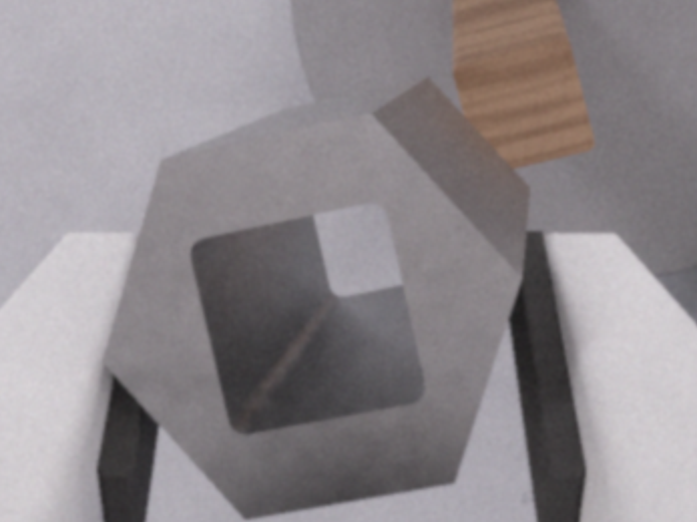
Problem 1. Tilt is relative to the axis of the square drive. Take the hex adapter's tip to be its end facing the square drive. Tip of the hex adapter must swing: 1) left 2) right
1
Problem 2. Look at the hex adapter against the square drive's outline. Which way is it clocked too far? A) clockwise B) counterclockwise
A
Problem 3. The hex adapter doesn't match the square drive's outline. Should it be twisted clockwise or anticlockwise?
anticlockwise
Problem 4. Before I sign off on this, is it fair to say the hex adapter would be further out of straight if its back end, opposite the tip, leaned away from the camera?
No
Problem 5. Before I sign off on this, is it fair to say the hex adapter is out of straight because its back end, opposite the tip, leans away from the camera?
No
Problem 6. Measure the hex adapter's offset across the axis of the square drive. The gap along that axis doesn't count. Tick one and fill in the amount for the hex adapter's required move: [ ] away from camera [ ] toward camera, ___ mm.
Toward camera, 4.4 mm
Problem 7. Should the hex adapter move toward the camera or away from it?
toward
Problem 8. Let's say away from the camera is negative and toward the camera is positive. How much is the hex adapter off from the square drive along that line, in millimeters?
-4.4 mm
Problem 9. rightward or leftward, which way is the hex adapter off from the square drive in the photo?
leftward
